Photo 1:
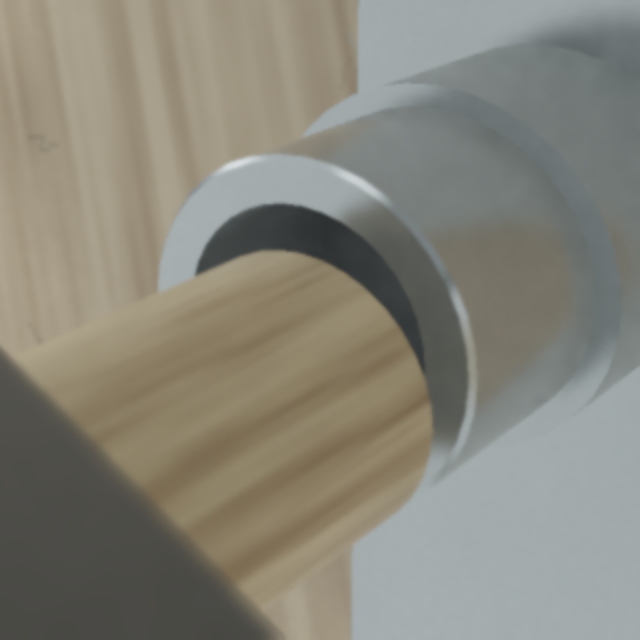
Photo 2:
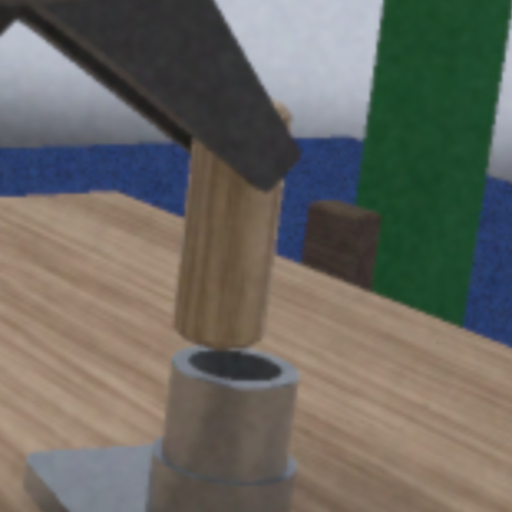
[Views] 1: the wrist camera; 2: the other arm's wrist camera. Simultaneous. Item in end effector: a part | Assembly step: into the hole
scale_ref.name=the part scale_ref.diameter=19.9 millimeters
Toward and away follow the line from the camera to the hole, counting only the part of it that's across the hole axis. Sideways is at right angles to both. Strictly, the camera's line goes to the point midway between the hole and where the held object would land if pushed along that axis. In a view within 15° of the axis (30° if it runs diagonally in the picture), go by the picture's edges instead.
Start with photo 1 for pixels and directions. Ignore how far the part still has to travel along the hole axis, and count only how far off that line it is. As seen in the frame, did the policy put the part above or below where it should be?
Below
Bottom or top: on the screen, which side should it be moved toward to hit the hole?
top
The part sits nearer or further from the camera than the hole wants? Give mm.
Nearer, 4 mm.
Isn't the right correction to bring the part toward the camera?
No
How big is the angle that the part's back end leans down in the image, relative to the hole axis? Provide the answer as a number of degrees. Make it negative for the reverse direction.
0.0
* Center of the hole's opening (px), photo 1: (300, 333)
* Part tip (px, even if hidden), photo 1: (315, 380)
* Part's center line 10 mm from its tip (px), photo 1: (236, 425)
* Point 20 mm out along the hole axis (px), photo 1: (142, 416)
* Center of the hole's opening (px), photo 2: (235, 365)
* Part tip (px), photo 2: (217, 338)
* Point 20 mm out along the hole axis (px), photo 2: (245, 277)
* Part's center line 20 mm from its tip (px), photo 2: (227, 249)
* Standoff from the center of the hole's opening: 6 mm
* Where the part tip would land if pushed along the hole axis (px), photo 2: (213, 365)
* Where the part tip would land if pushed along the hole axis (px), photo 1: (360, 354)
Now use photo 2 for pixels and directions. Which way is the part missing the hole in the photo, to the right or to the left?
It's missing it to the left.
